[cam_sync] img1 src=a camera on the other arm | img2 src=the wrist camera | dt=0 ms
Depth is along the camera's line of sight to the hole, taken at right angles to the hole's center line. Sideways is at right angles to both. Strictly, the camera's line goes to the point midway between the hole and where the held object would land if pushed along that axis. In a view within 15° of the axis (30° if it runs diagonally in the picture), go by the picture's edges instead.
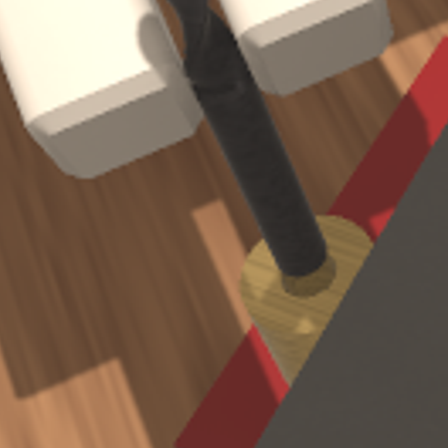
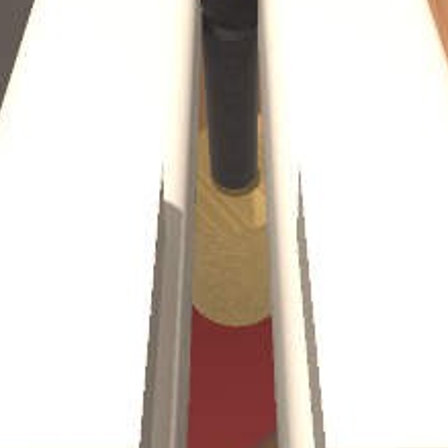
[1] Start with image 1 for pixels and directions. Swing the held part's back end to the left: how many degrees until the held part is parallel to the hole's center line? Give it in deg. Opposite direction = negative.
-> +1

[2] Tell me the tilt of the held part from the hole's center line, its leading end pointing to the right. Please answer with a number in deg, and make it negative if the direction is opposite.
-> -1

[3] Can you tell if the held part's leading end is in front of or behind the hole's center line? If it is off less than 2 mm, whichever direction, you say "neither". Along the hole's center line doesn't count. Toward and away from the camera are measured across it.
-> neither

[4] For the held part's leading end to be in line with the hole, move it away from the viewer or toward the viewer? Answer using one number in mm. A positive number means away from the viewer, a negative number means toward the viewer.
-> -1

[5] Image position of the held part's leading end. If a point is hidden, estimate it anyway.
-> (303, 257)

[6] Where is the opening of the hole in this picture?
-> (308, 272)

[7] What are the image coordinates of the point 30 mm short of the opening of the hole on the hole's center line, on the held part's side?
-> (219, 88)

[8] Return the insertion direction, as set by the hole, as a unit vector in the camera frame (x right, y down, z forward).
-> [0.12, 0.64, 0.76]

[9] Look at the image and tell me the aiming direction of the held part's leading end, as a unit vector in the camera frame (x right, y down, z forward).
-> [0.12, 0.65, 0.75]

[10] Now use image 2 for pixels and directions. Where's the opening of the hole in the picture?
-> (235, 174)

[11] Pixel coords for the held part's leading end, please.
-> (233, 170)

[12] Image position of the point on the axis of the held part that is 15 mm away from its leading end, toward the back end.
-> (231, 96)

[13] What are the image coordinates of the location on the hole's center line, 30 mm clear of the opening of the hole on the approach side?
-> (234, 7)

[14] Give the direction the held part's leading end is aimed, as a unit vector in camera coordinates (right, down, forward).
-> [0.05, 0.65, 0.76]

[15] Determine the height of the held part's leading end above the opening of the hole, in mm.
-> 2

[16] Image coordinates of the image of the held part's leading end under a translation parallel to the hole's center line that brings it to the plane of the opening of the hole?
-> (233, 178)

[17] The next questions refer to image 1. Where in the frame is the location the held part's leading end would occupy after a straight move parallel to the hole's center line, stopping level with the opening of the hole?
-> (307, 267)
